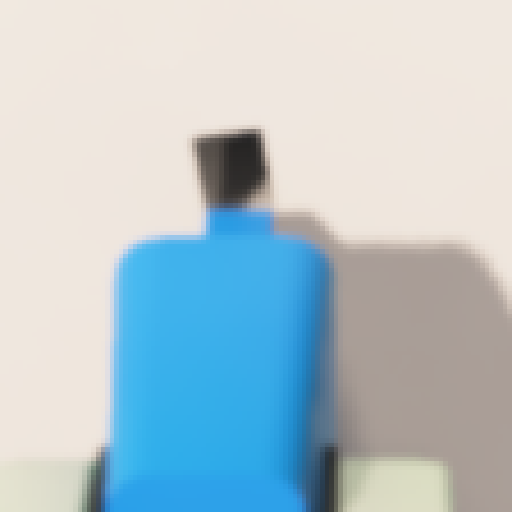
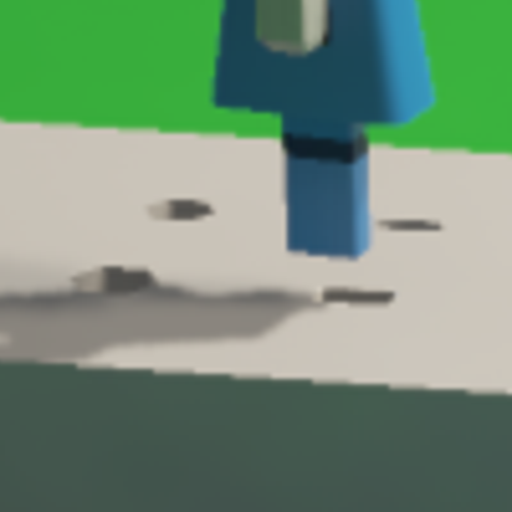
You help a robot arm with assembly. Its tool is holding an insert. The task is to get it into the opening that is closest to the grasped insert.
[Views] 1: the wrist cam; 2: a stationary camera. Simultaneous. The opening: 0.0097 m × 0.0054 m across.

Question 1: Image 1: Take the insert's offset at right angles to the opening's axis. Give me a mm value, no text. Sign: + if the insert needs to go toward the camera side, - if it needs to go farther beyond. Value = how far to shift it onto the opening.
2.9
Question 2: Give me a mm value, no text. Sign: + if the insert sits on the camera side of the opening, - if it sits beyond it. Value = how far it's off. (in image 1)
-2.9
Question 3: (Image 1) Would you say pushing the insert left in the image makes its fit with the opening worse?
No
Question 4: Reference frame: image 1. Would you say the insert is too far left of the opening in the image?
No
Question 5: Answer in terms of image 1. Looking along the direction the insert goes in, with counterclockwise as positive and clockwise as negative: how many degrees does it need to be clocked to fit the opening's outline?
8.5°
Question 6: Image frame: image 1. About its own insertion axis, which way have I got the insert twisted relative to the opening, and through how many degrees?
Clockwise, through 8.5 degrees.
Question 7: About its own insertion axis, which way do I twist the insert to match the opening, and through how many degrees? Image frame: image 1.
Counterclockwise, through 8.5 degrees.
